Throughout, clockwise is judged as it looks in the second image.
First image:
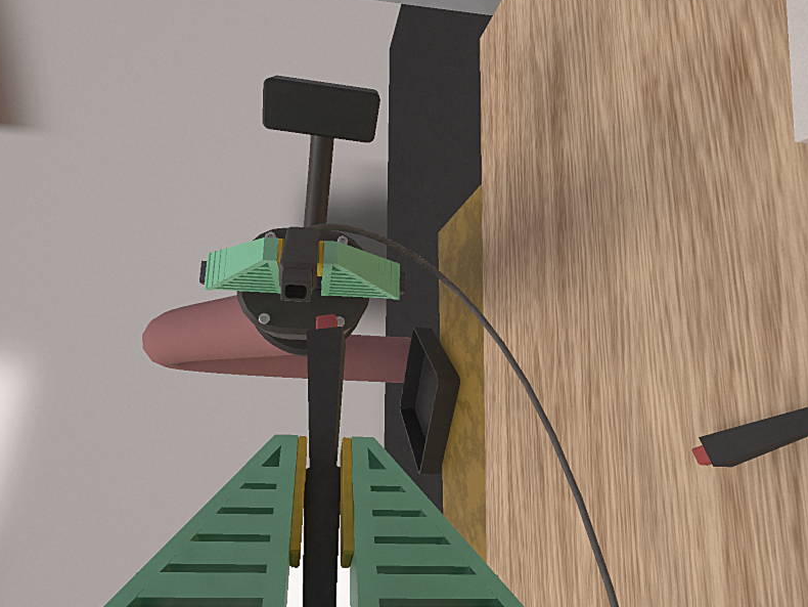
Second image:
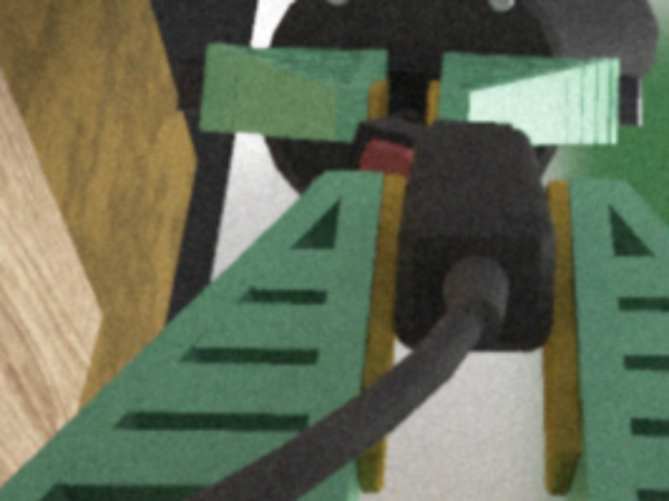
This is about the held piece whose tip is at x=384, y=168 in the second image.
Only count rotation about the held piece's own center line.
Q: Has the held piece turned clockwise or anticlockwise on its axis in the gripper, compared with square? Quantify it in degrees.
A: clockwise, 13 deg
